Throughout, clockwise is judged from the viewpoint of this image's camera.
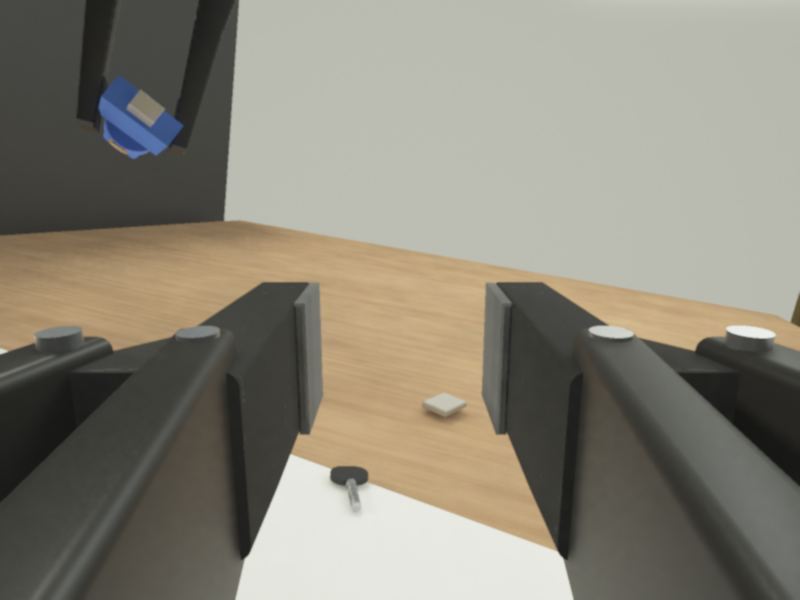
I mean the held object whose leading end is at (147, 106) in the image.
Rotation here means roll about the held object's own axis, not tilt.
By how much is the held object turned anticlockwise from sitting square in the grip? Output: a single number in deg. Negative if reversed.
-24
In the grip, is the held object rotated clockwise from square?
Yes
